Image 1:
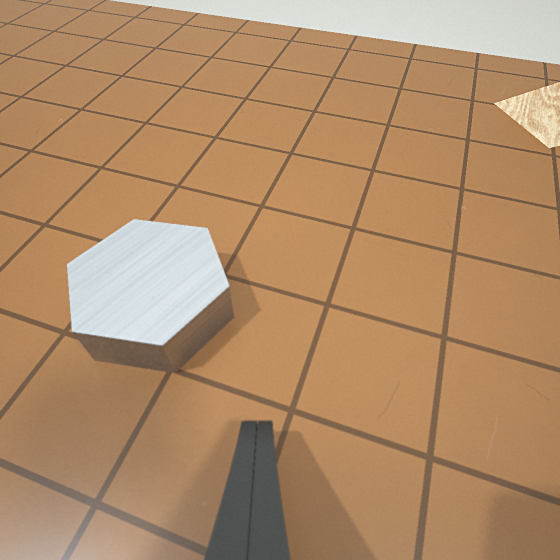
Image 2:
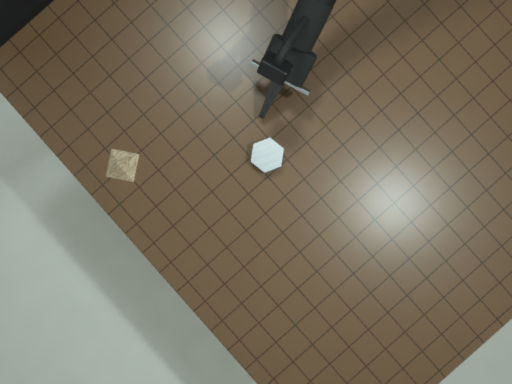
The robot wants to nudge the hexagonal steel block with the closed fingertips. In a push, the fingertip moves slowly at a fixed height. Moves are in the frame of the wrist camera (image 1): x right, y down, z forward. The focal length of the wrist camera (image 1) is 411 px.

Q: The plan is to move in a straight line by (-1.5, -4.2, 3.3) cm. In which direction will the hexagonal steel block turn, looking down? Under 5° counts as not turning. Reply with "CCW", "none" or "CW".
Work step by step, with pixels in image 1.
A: The push goes from (257, 428) to (219, 280).
In image 1, it goes mostly up.
The center of mass is at (153, 291). Projected to the push's height, it's at (151, 286).
The push's line passes right of the center of mass.
Pushing up, right of the center of mass, turns it counterclockwise.
Answer: CCW

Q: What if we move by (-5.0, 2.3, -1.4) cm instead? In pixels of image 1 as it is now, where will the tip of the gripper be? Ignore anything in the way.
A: (51, 543)

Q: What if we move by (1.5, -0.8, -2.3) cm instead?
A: (318, 428)

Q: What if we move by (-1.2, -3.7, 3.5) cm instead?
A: (231, 293)

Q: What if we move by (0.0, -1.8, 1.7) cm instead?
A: (260, 354)

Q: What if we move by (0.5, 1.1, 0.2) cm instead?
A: (277, 464)

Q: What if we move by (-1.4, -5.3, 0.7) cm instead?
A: (211, 242)
